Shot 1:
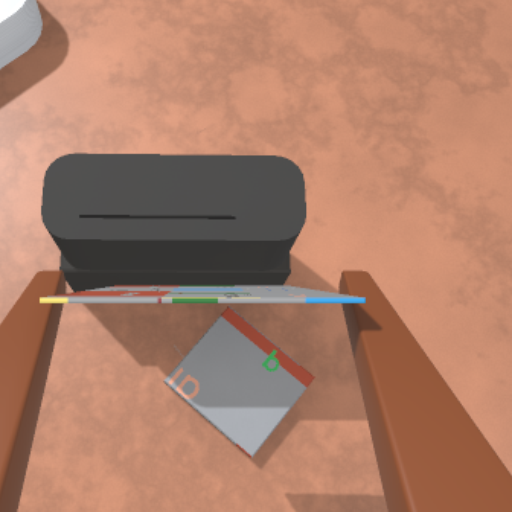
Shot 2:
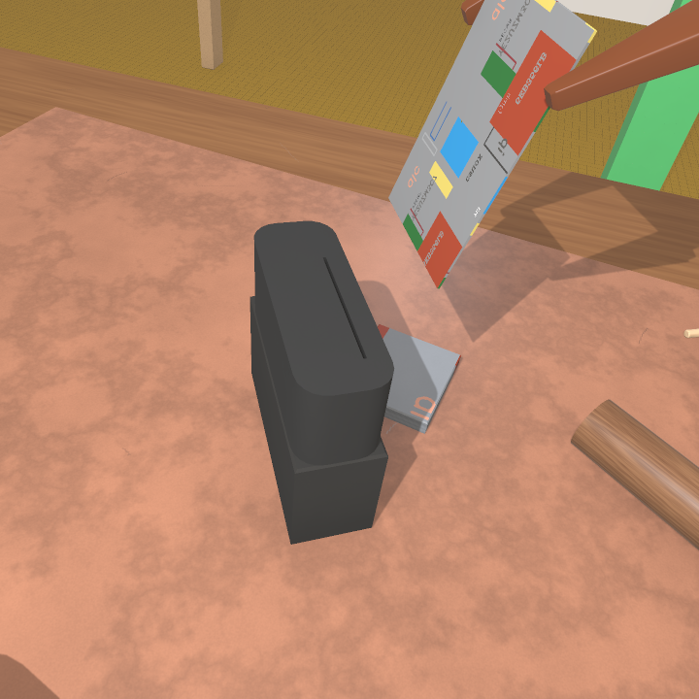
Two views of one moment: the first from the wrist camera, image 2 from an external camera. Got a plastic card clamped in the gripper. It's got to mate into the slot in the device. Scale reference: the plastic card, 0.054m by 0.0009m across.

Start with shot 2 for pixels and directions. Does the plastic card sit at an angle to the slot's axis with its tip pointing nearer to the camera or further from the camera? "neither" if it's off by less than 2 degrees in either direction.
Nearer
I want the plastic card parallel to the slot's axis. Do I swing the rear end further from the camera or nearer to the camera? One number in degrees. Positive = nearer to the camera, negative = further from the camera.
5
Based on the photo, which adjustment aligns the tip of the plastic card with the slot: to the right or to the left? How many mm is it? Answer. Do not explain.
21 mm left
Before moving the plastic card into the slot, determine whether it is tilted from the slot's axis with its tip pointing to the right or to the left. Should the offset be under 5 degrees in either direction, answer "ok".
Left
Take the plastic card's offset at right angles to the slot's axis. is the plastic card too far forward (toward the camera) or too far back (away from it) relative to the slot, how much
too far back, 25 mm
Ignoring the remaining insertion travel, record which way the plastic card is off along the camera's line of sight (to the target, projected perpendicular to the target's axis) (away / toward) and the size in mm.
Away, 25 mm
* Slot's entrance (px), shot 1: (157, 217)
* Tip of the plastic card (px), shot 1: (202, 287)
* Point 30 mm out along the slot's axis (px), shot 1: (153, 179)
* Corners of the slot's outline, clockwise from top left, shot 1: (82, 214), (232, 216), (232, 219), (82, 218)
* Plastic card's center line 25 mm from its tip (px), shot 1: (202, 289)
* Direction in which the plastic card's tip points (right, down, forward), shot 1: [0.00, 0.01, 1.00]
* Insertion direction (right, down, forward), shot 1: [-0.03, 0.29, 0.96]
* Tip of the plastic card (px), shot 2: (411, 240)
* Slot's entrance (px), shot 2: (343, 303)
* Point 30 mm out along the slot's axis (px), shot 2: (351, 231)
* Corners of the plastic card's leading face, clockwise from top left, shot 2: (389, 200), (391, 200), (437, 286), (435, 286)
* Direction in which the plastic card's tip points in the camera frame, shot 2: [-0.37, 0.69, 0.62]
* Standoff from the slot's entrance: 13 mm
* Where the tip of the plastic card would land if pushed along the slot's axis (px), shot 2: (405, 269)
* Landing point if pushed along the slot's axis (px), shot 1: (201, 297)
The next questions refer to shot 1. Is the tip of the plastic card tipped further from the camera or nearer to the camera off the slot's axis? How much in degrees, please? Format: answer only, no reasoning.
16 degrees further
